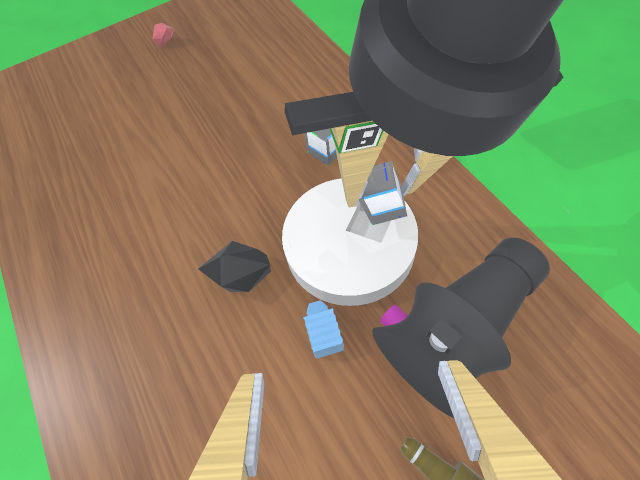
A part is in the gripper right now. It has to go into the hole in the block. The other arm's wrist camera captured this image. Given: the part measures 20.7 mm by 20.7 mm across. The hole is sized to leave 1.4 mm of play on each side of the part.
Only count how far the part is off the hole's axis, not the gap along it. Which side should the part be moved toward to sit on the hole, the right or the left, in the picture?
left
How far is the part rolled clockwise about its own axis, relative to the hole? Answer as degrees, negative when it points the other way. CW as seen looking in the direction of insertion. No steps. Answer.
-28
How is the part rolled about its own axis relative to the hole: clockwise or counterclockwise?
Counterclockwise
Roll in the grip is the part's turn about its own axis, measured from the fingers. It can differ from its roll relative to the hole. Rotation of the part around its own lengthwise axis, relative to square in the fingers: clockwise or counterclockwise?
Clockwise
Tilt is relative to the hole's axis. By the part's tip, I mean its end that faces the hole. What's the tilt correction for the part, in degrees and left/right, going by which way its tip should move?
17° left
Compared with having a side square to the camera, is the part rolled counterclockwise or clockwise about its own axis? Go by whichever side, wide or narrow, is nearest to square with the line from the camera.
Clockwise
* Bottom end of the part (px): (387, 206)
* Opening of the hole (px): (370, 221)
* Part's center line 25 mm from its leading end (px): (375, 181)
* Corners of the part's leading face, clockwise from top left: (368, 197), (402, 188), (407, 216), (372, 225)
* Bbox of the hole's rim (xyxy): [345, 201, 394, 243]
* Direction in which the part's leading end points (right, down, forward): [0.37, 0.48, 0.79]
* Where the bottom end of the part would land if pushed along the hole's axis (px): (385, 222)
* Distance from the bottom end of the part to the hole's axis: 9.6 mm
